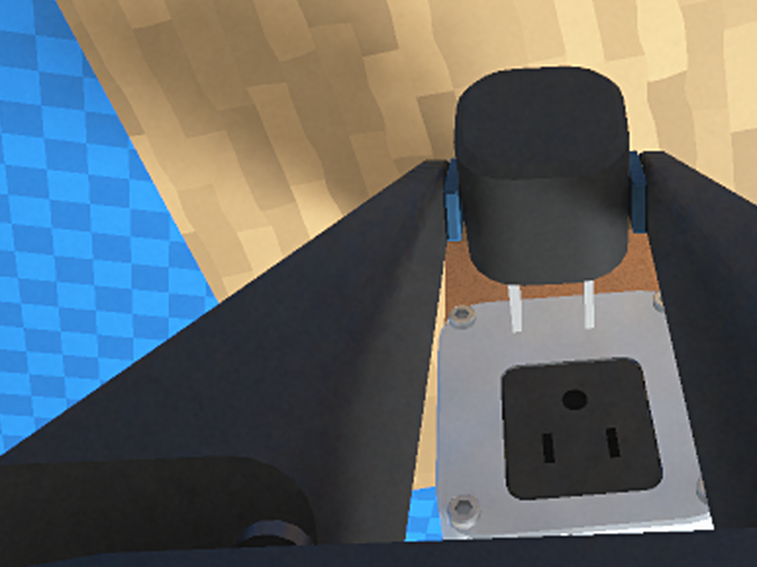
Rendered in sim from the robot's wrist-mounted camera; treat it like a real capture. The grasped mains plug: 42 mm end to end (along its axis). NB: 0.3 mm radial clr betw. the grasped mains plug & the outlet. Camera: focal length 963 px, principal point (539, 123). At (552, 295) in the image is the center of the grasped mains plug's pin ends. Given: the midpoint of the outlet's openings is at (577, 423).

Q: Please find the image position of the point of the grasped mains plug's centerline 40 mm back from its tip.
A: (540, 123)
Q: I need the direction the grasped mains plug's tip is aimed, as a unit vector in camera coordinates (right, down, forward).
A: [0.05, 0.78, 0.63]
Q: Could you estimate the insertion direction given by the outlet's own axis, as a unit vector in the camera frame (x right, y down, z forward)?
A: [0.03, 0.82, 0.58]
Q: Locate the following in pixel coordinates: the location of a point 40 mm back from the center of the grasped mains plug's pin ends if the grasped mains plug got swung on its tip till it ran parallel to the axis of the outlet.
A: (545, 114)
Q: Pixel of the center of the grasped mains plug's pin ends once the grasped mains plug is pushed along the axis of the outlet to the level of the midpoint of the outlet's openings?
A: (556, 414)
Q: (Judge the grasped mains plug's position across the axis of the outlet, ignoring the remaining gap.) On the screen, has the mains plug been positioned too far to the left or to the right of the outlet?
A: It has been positioned too far to the left.
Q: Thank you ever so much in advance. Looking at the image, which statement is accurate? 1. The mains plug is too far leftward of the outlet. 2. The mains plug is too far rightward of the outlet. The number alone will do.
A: 1
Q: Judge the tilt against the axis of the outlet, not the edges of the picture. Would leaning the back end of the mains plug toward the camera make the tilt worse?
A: Yes
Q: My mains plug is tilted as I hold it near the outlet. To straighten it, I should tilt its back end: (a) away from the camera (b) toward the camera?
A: a
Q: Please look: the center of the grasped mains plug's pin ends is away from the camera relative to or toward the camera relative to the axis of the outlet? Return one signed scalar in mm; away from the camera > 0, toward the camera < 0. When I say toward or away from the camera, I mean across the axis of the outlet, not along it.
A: 2
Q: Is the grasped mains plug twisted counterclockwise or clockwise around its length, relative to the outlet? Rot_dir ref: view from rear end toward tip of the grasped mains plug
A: Clockwise
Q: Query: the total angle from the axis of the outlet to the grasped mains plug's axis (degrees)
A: 4°
